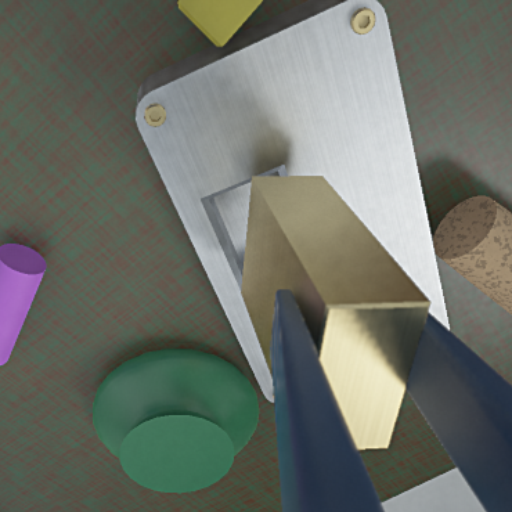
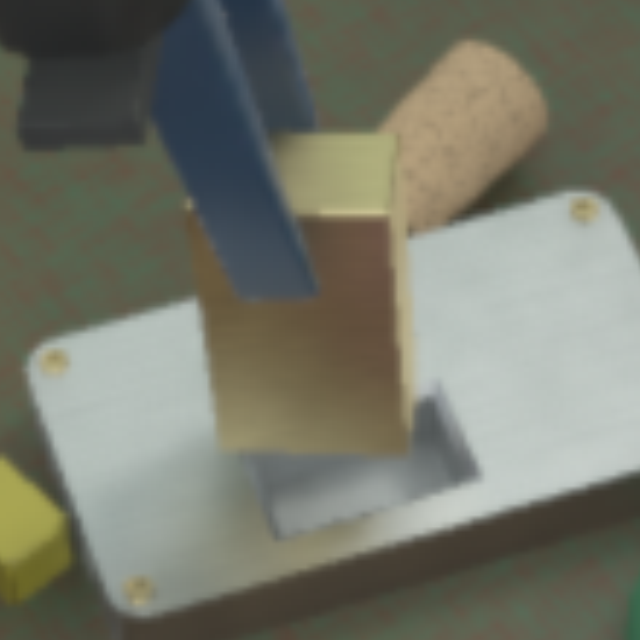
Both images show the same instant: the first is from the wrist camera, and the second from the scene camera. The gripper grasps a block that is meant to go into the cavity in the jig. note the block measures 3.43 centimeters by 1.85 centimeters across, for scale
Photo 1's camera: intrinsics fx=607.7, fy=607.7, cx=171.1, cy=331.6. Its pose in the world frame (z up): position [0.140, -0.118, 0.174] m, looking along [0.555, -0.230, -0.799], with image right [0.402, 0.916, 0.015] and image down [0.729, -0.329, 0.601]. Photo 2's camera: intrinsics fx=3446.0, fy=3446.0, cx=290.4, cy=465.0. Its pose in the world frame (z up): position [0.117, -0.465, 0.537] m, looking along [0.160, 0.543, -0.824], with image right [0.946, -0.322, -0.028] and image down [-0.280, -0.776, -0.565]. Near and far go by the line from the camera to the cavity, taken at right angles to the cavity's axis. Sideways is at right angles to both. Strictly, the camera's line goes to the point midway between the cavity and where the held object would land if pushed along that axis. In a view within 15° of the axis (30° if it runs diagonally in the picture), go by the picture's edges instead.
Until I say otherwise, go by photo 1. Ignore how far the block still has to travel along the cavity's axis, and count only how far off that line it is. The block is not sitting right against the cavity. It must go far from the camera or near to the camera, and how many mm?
Far from the camera, by 6.0 mm.
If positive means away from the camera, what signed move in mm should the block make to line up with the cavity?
+6.0 mm
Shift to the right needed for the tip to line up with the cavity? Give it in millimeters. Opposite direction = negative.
-4.2
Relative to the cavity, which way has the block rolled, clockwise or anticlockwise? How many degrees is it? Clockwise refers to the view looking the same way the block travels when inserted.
Clockwise, 25 deg
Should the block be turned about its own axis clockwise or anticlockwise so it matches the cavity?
Anticlockwise
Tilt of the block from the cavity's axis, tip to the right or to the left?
Left
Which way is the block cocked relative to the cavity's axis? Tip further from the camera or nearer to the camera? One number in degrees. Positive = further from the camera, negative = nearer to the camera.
1
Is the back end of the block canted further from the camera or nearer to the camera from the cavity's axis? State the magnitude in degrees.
Nearer, 1 deg
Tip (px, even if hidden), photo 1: [279, 236]
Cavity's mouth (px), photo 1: [264, 241]
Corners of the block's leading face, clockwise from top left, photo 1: [253, 177], [319, 177], [301, 288], [242, 290]
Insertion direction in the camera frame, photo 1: [-0.02, -0.60, 0.80]
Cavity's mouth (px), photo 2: [358, 458]
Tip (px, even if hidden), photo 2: [319, 415]
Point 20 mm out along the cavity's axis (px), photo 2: [356, 395]
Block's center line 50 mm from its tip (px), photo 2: [298, 227]
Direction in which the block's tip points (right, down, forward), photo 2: [0.07, 0.63, 0.78]
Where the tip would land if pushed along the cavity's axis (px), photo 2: [320, 448]
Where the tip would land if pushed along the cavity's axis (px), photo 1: [273, 219]
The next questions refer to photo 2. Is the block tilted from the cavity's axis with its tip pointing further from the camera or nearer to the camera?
Nearer
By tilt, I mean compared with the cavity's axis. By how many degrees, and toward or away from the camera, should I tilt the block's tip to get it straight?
5 degrees, away from the camera.
